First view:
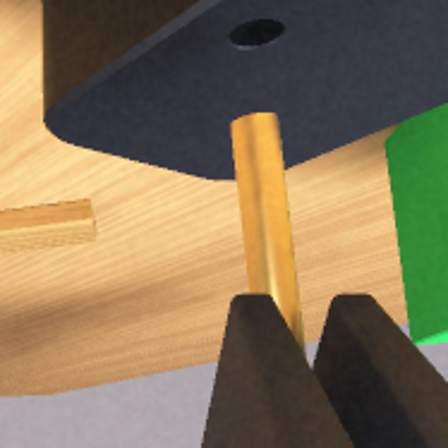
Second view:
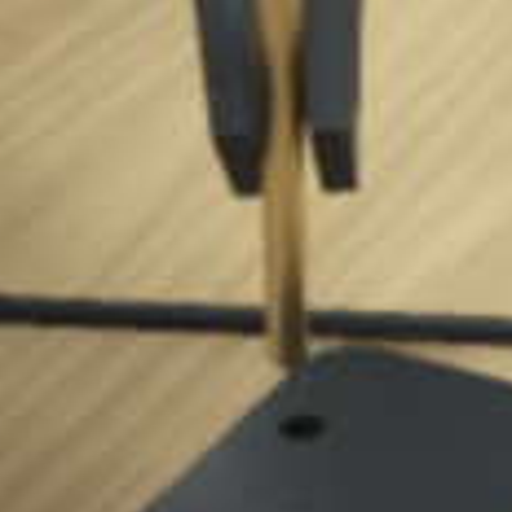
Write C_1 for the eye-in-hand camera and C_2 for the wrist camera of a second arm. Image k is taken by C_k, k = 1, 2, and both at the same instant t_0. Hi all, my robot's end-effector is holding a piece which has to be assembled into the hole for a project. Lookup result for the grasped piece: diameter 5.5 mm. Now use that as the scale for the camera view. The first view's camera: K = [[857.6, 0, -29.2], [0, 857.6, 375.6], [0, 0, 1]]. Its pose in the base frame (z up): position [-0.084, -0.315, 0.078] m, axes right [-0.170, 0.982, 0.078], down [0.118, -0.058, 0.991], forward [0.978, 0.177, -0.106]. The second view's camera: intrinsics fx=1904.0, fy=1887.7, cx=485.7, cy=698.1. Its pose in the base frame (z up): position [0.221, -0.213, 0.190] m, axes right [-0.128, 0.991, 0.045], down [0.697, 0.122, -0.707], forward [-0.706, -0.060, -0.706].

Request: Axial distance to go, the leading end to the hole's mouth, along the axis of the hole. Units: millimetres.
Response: 11.2 mm
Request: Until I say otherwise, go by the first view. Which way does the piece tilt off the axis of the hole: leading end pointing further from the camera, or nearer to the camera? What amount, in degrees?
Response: Nearer, 6°
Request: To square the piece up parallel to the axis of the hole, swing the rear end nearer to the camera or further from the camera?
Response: Nearer
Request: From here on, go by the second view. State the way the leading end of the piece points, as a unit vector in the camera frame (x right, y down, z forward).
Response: [-0.06, 0.69, 0.73]
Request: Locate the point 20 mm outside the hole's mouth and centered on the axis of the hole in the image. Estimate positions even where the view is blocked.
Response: (287, 302)
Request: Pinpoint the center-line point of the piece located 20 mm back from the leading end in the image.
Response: (285, 233)
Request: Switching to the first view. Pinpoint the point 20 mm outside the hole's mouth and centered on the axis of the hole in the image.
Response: (264, 190)
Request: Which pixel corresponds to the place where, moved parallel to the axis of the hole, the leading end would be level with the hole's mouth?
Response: (249, 35)
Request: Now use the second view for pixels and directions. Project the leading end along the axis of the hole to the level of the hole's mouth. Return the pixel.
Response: (296, 426)
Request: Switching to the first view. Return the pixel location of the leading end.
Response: (253, 121)
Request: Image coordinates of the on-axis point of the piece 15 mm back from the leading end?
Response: (268, 242)
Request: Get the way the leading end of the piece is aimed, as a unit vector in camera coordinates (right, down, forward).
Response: [-0.09, -0.99, 0.08]
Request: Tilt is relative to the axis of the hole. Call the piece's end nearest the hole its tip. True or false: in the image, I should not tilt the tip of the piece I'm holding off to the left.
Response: True
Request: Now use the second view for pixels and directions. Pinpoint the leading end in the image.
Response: (287, 358)
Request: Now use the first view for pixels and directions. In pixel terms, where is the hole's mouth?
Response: (256, 34)
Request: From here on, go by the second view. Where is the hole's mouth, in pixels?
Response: (302, 426)
